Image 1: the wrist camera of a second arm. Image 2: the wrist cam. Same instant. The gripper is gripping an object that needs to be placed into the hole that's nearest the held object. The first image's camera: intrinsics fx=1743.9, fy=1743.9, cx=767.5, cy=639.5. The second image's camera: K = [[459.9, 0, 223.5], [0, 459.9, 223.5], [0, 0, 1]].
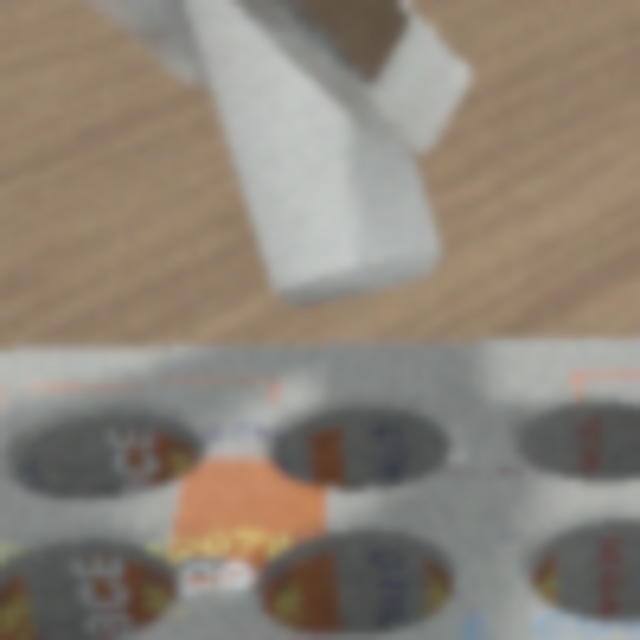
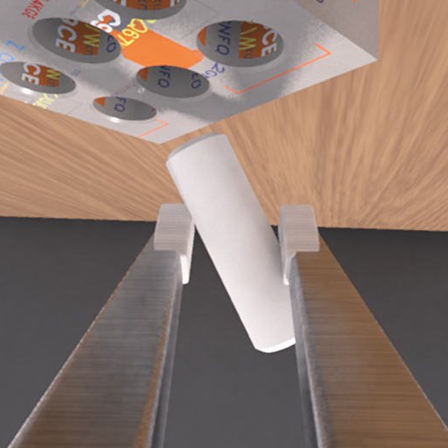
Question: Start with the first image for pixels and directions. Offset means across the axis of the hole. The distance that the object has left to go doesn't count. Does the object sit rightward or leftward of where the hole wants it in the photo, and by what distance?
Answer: Rightward, 1.7 mm
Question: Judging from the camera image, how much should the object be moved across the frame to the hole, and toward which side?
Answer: 1.7 mm toward the left
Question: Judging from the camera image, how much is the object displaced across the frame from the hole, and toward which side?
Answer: 1.7 mm toward the right
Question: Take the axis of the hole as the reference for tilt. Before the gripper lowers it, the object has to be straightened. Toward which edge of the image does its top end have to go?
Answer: Right
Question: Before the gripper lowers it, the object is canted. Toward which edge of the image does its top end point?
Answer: Left
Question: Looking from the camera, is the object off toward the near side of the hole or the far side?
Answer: Far side
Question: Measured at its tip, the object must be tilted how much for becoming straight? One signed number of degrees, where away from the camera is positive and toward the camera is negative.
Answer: +29°
